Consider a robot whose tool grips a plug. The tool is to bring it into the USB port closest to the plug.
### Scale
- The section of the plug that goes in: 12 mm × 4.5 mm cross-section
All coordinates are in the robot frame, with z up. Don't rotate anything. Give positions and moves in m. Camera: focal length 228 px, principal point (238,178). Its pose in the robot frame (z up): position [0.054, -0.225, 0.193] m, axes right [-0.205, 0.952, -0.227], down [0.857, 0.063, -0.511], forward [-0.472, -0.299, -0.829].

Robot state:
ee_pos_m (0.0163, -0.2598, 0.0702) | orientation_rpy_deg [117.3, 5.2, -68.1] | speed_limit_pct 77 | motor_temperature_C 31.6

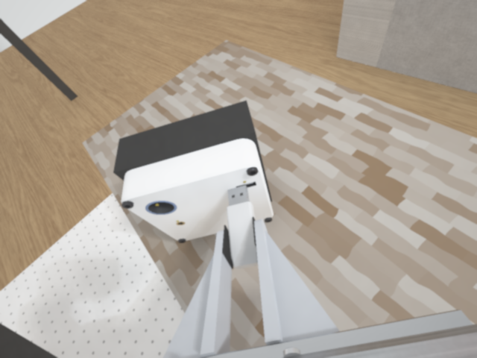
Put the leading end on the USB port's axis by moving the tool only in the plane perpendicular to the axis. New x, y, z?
(0.0142, -0.2544, 0.0703)

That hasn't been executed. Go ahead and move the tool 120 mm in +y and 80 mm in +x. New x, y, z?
(0.0963, -0.1398, 0.0702)
